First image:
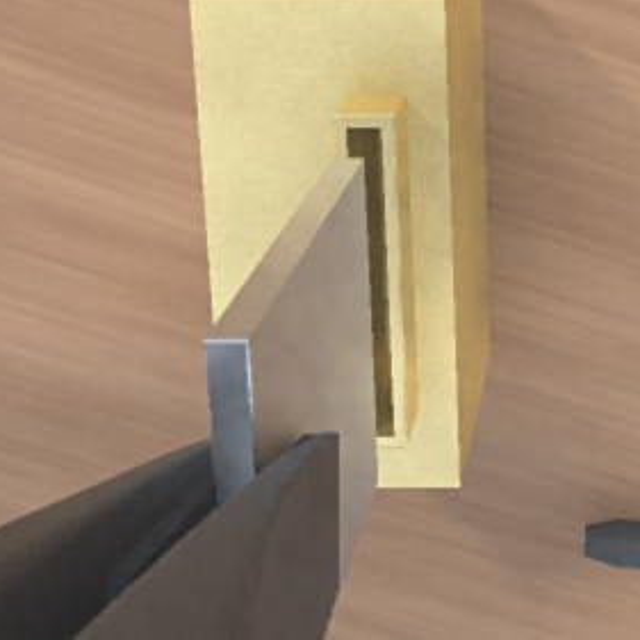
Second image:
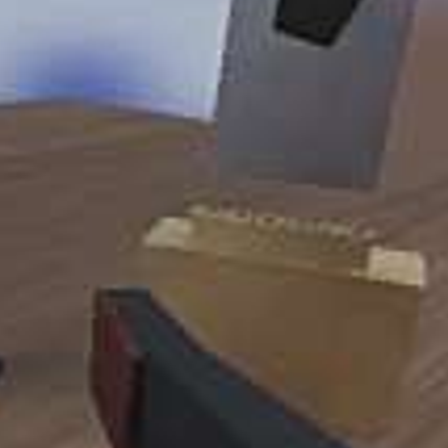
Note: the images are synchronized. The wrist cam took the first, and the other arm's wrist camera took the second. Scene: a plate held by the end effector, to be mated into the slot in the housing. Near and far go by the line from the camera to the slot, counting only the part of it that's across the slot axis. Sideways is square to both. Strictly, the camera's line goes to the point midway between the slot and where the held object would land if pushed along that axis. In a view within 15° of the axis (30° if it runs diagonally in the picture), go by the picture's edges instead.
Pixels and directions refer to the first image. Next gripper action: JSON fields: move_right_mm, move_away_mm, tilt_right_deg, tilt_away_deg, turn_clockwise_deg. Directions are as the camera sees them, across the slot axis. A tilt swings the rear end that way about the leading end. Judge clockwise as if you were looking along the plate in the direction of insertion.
{"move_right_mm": -0.4, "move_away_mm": -0.1, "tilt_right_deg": 0, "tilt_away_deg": 0, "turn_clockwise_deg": 0}
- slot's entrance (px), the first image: (370, 286)
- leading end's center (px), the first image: (356, 323)
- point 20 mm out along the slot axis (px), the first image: (343, 343)
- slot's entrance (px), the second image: (281, 221)
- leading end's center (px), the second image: (288, 181)
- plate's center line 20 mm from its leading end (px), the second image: (300, 116)
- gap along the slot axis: 13.1 mm
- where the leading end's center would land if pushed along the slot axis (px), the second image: (280, 221)
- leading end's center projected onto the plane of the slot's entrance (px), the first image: (373, 287)
